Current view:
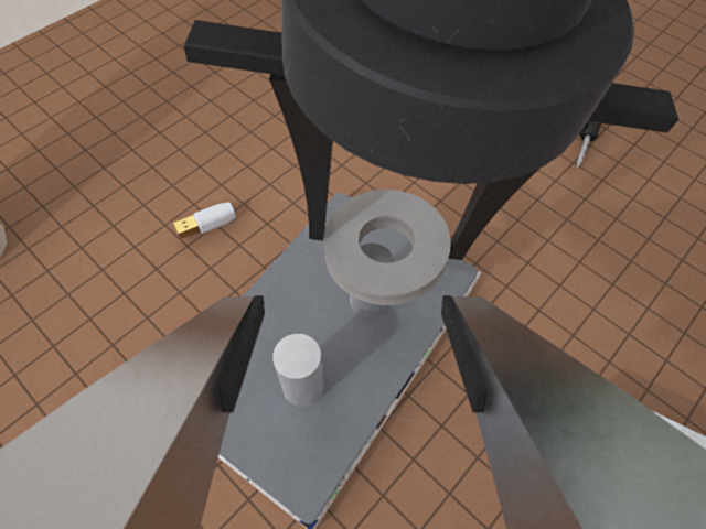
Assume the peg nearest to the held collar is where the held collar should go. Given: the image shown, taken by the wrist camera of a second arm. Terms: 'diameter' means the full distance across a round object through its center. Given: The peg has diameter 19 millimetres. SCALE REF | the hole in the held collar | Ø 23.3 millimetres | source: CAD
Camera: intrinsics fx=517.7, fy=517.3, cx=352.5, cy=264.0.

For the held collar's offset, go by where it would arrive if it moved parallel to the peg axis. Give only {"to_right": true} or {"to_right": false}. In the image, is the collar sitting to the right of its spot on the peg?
{"to_right": true}
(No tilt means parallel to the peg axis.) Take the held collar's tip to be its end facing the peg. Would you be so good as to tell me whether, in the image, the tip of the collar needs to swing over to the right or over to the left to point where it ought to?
It needs to swing 2° over to the left.
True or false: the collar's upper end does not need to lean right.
false
